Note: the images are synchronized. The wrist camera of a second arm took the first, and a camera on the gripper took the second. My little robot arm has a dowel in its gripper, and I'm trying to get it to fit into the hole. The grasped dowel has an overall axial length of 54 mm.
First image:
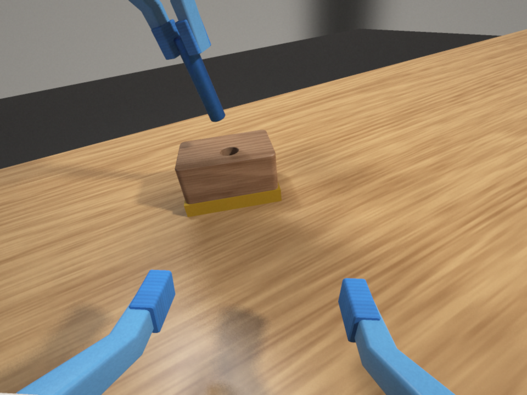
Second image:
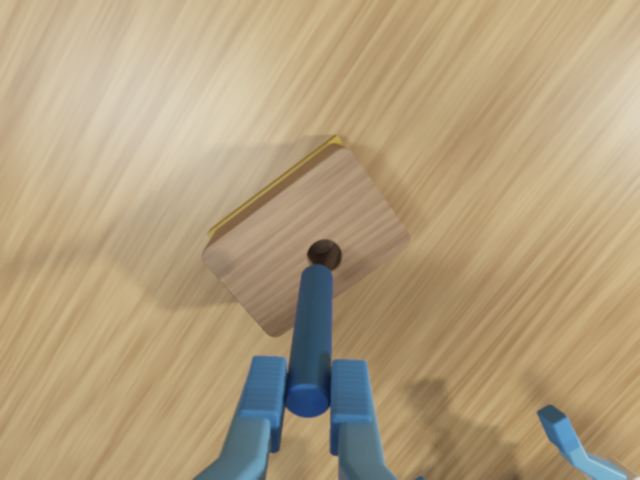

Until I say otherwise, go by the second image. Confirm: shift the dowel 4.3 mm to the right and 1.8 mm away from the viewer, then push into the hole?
No. Swing the dowel's rear end 9° to the right and 10° toward the viewer, pivoting on its tip. Then make that move, and slide it straight in.
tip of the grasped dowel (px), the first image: [218, 118]
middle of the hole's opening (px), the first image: [229, 151]
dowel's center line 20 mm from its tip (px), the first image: [206, 91]
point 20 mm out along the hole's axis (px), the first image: [224, 125]
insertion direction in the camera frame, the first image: [0.10, 0.80, 0.59]
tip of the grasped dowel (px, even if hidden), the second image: [316, 277]
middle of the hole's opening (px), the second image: [324, 256]
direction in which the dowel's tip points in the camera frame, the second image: [0.04, -0.46, 0.89]
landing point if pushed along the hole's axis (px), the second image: [312, 254]
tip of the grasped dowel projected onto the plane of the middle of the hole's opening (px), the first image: [224, 149]

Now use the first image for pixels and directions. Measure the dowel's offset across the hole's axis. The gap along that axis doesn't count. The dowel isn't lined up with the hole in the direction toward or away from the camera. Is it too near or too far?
Too far

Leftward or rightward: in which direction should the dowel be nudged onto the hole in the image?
Rightward
